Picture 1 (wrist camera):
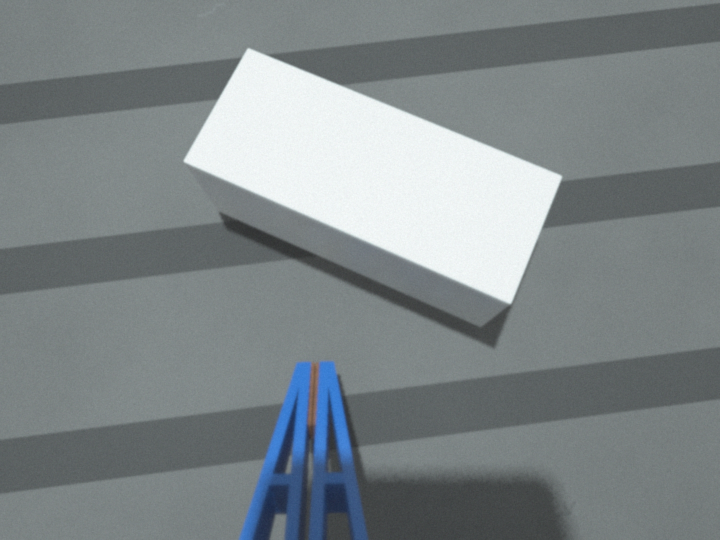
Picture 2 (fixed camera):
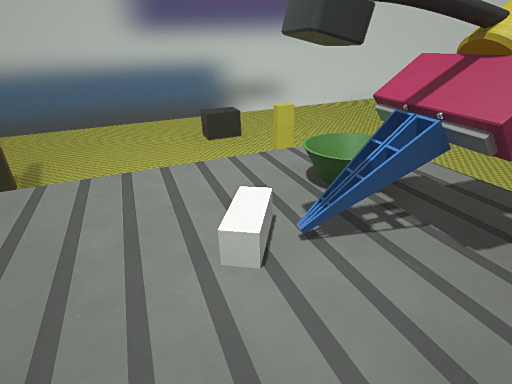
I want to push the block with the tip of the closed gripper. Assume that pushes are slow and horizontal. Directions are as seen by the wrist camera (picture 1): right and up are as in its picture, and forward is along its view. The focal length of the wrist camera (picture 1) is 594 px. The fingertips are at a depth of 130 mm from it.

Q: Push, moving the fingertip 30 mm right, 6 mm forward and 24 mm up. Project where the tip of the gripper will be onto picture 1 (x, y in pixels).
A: [447, 262]

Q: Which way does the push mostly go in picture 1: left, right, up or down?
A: right

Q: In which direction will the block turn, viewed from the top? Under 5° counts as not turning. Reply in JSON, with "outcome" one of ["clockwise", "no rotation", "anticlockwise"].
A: {"outcome": "anticlockwise"}

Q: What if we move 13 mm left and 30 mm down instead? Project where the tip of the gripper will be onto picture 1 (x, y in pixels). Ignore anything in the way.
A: [254, 506]

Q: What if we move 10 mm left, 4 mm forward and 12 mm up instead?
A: [275, 313]
